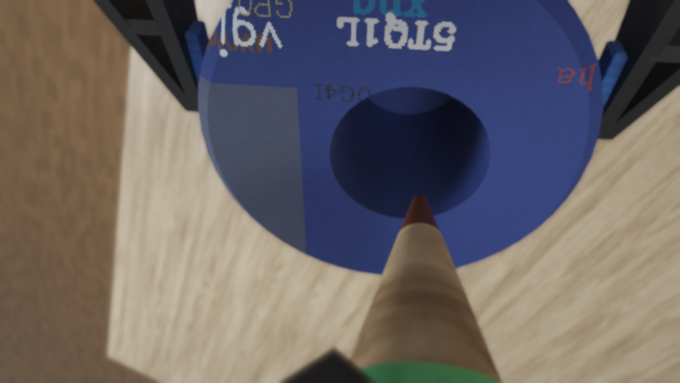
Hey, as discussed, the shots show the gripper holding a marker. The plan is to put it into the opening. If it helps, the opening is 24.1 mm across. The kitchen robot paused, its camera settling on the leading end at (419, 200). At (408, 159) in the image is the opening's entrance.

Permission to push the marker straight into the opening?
Yes. It's lined up and straight, so guide it straight in.
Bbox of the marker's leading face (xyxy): [412, 195, 426, 205]
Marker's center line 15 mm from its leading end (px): (420, 292)
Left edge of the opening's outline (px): (330, 159)
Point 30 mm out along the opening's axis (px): (404, 326)
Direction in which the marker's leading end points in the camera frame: [0.12, -0.62, 0.77]
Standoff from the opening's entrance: 12.0 mm
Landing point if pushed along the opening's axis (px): (419, 149)
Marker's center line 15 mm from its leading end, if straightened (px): (420, 292)
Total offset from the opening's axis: 2.5 mm
